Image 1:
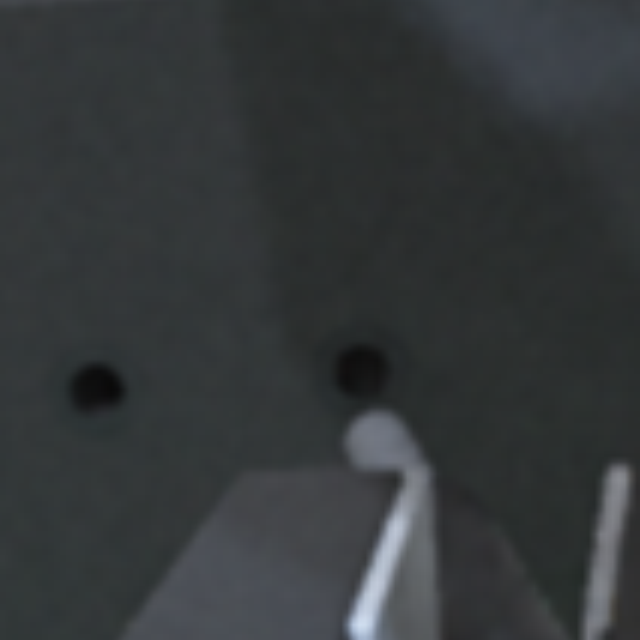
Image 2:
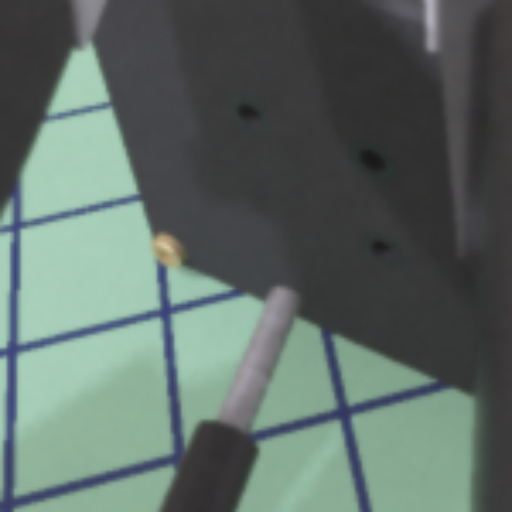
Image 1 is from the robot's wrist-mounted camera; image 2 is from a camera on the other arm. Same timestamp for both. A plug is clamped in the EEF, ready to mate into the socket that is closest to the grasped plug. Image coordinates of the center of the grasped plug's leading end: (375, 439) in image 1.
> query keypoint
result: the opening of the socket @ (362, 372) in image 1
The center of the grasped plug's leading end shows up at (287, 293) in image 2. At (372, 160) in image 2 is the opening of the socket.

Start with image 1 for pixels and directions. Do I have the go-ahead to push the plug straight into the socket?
No. Tilt the plug's back end 10° left, pivoting on its leading end. Shift the plug 0.0012 m left and 0.0028 m away from the camera. Then push it straight in.
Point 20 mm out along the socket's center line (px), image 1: (357, 460)
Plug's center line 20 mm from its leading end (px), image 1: (436, 552)
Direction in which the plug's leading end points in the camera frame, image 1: [-0.31, -0.42, 0.85]
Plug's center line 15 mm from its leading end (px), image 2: (238, 412)
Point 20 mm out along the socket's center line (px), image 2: (295, 277)
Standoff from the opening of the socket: 0.0236 m
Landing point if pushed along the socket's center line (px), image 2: (380, 151)
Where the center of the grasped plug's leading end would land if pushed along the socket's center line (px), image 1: (379, 337)
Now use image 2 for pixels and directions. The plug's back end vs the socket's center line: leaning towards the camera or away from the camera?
Towards
